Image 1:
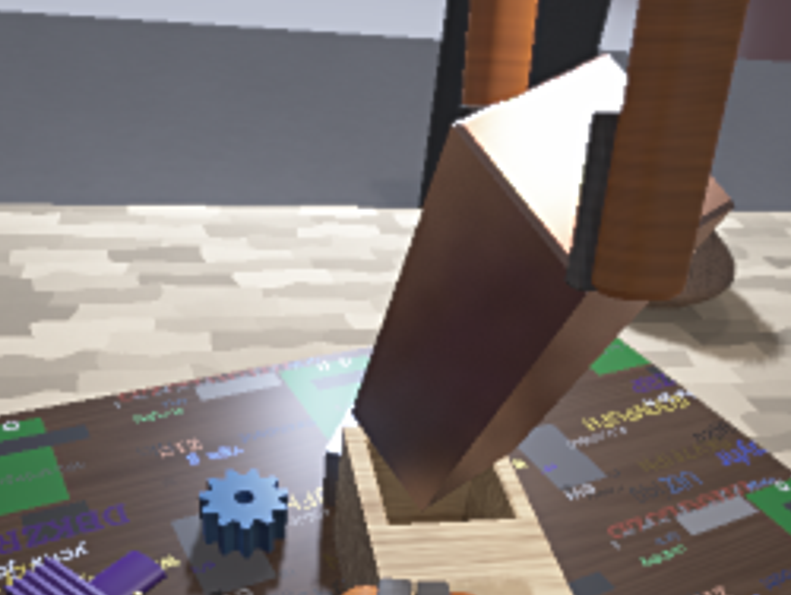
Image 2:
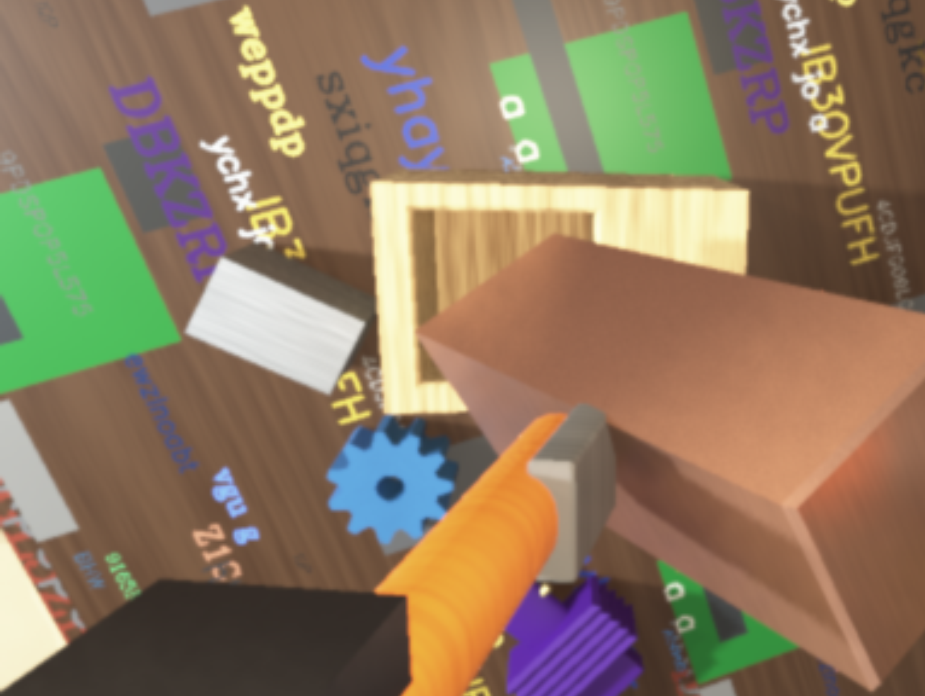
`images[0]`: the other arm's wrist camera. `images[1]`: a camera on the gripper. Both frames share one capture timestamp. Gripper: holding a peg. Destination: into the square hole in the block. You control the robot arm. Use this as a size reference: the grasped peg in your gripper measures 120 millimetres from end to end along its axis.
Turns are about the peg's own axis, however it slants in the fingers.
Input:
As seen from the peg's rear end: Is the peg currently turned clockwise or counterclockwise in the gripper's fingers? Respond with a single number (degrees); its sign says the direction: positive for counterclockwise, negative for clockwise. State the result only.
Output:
+30

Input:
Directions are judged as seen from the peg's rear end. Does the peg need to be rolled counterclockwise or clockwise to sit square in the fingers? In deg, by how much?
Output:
Clockwise, 30°

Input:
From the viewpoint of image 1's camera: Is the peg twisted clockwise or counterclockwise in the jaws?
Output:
Counterclockwise

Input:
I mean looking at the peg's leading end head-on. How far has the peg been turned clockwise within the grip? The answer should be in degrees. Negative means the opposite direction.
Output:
+30
